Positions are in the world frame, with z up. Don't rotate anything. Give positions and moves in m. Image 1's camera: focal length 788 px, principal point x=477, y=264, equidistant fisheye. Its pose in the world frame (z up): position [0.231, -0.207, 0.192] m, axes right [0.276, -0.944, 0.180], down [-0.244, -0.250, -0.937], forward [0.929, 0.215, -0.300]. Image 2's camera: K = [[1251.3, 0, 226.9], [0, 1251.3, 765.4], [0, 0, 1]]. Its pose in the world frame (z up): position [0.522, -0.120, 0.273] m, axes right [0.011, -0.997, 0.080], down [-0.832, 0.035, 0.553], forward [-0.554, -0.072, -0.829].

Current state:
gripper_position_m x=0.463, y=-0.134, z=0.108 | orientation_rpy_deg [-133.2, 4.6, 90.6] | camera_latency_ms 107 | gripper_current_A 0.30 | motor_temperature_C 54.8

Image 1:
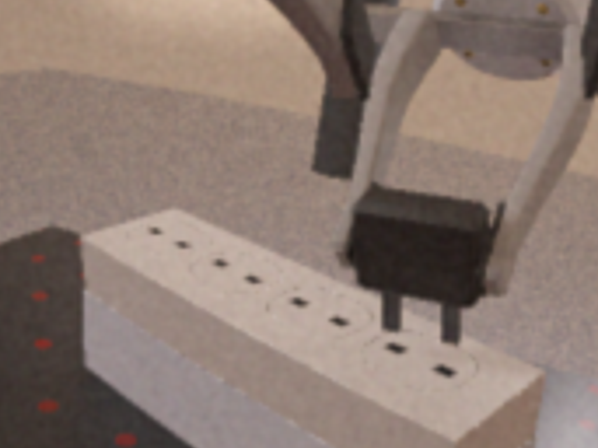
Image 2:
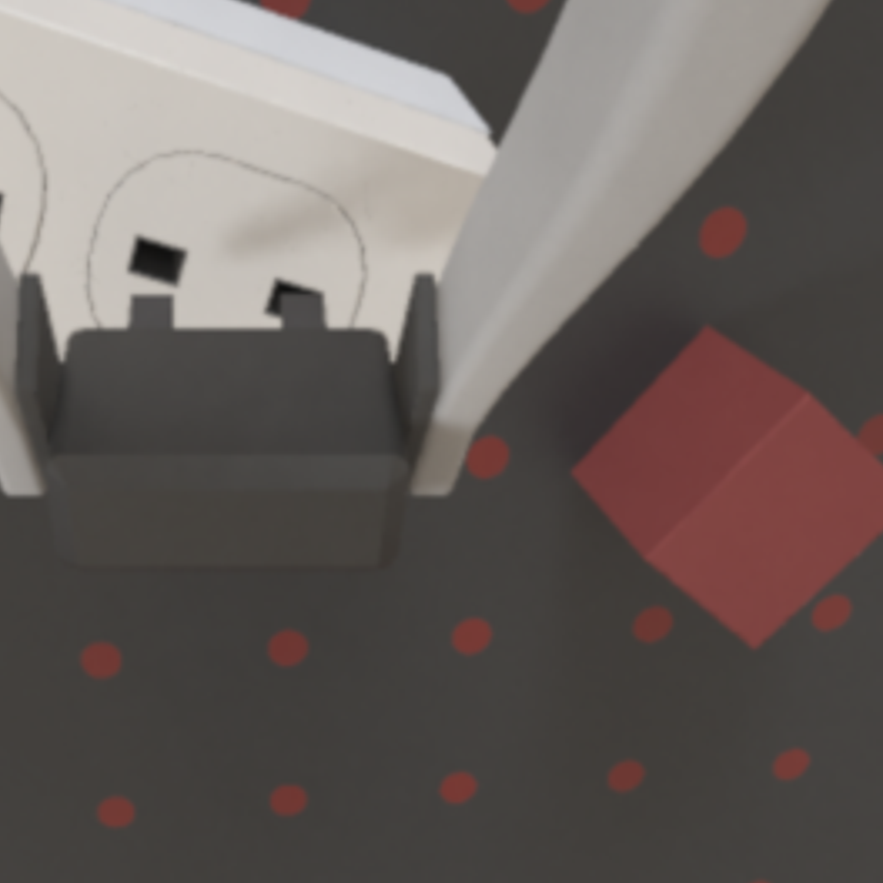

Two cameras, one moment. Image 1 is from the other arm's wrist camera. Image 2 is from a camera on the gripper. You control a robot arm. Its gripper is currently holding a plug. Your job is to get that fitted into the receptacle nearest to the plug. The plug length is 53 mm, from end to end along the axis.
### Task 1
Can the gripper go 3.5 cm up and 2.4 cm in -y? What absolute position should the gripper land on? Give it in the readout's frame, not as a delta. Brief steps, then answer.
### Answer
Now at x=0.463, y=-0.134, z=0.108
Move by x=0.000, y=-0.024, z=0.035
x: 0.463 + 0.000 = 0.463
y: -0.134 - 0.024 = -0.158
z: 0.108 + 0.035 = 0.143
Final answer: x=0.463, y=-0.158, z=0.143
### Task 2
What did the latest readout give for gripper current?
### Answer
0.30 A
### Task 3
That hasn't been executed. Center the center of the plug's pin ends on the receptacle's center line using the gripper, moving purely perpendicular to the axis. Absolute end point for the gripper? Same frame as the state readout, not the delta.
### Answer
x=0.463, y=-0.134, z=0.108
